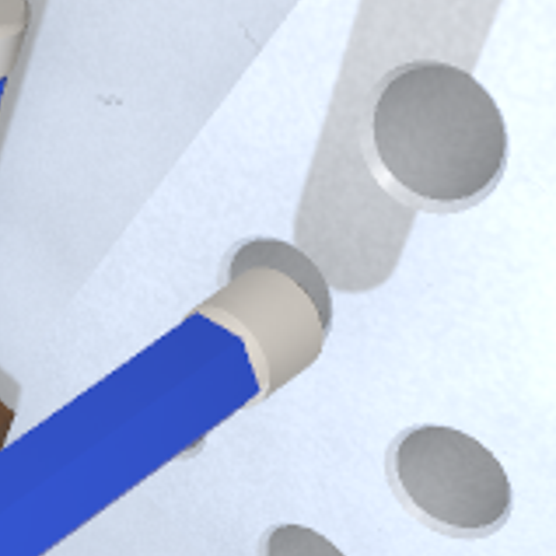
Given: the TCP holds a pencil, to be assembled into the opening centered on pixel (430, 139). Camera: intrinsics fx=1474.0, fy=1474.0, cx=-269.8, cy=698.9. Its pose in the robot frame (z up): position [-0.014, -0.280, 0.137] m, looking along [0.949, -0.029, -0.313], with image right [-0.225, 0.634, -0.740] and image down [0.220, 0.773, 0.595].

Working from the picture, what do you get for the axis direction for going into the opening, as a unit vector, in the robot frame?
[0.00, 0.00, -1.00]
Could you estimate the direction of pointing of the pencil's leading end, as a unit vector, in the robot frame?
[-0.09, 0.05, -0.99]
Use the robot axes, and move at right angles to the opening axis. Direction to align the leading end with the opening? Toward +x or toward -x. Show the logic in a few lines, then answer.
Move toward the bottom of the picture ≈ -3.5 mm, along [0.01, 1.00, 0.00]
Move further from the camera ≈ -17.5 mm, along [1.00, -0.01, 0.00]
x: -3.5 × 0.01 + -17.5 × 1.0 = -17.5 mm
Answer: -x
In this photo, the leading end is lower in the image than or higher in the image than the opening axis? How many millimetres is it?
lower, 3.5 mm
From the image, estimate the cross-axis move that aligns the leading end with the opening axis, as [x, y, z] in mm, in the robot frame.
[-17.5, -3.4, 0.0]
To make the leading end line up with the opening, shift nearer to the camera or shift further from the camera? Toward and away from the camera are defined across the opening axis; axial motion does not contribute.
nearer
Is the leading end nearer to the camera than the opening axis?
no
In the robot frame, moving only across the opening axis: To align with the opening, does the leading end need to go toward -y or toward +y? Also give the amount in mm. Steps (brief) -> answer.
Move toward the bottom of the picture ≈ -3.5 mm, along [0.01, 1.00, 0.00]
Move further from the camera ≈ -17.5 mm, along [1.00, -0.01, 0.00]
y: -3.5 × 1.0 + -17.5 × -0.01 = -3.3 mm
Answer: -y, 3.3 mm
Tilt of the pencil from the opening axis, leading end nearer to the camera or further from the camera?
nearer
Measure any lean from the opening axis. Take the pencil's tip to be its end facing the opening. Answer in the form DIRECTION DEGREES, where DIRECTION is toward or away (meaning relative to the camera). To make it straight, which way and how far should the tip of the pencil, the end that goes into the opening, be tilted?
away 5
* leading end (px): x=284, y=313
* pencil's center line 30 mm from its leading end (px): x=35, y=493
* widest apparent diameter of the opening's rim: 140 px
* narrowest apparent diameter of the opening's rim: 124 px
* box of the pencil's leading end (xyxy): [248, 272, 321, 354]
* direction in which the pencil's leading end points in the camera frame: [0.79, -0.57, 0.22]
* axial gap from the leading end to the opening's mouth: 6.0 mm
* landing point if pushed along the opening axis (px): x=325, y=279
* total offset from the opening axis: 17.8 mm
